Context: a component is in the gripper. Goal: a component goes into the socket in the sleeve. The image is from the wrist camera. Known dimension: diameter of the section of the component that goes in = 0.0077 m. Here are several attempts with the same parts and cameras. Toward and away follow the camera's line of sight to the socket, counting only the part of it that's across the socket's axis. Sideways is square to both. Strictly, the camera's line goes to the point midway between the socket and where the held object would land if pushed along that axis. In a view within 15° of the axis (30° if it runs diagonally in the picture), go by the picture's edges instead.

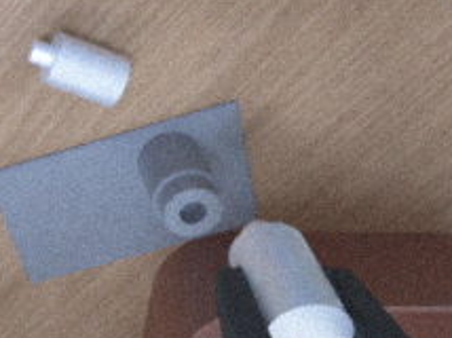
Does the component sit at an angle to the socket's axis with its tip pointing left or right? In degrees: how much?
right, 2°
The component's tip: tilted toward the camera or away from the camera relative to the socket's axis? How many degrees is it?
away, 2°
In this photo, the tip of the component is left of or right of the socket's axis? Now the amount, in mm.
right, 13.3 mm
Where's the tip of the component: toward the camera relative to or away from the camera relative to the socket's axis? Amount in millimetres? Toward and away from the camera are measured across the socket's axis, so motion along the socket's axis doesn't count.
toward, 26.8 mm
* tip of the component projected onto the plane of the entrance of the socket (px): [202, 135]

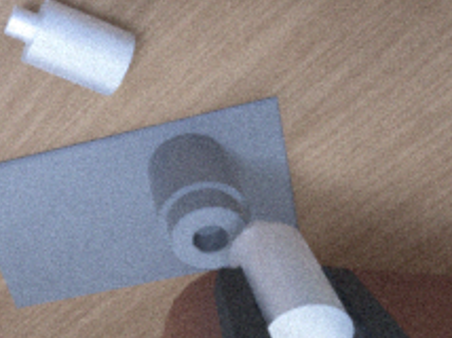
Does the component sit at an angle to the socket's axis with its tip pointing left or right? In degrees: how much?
left, 2°
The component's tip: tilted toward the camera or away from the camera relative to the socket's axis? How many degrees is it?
toward, 1°
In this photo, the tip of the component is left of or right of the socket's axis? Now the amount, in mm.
right, 11.0 mm
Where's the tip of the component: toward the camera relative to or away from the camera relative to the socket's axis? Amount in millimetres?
toward, 1.5 mm
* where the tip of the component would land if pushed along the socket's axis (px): [253, 222]

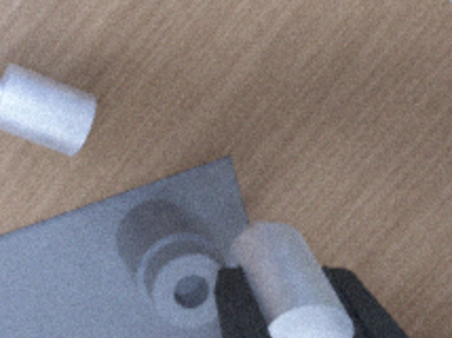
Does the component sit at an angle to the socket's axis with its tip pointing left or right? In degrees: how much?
right, 14°
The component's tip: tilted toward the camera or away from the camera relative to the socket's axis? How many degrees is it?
toward, 10°
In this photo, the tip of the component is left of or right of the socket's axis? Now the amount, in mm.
right, 21.3 mm
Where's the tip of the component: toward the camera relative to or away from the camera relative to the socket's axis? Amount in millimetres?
toward, 2.3 mm
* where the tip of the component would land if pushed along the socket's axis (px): [255, 230]
